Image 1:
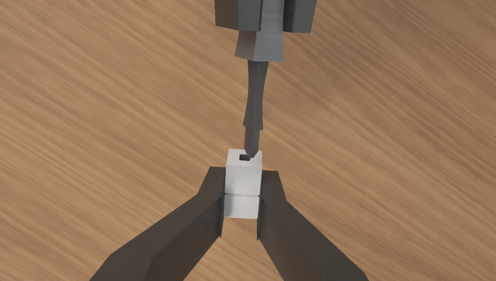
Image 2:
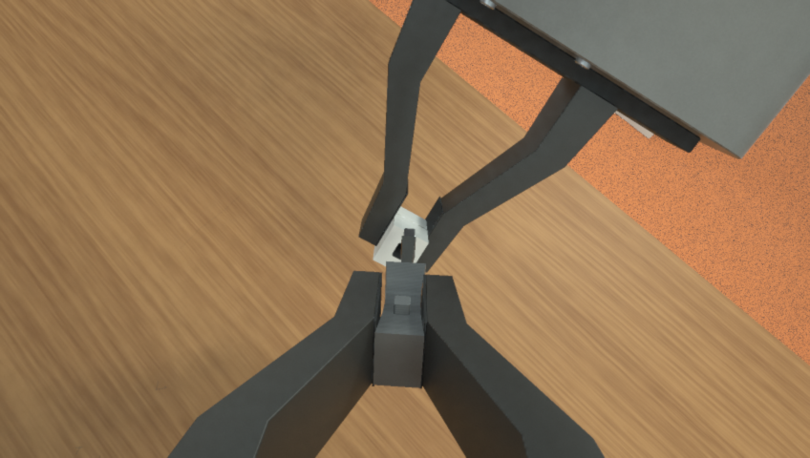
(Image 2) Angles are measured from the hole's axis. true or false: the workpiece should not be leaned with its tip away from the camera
false
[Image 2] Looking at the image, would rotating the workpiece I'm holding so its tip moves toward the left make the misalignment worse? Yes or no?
No
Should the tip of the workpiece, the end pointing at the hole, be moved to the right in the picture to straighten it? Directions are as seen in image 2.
No
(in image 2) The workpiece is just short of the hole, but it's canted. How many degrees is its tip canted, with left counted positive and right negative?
-3°
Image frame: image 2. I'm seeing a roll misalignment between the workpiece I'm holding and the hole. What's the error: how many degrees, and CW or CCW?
27° CCW
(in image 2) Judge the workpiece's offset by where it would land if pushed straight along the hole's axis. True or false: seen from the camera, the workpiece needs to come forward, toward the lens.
False
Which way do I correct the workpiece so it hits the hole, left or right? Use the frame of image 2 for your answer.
left
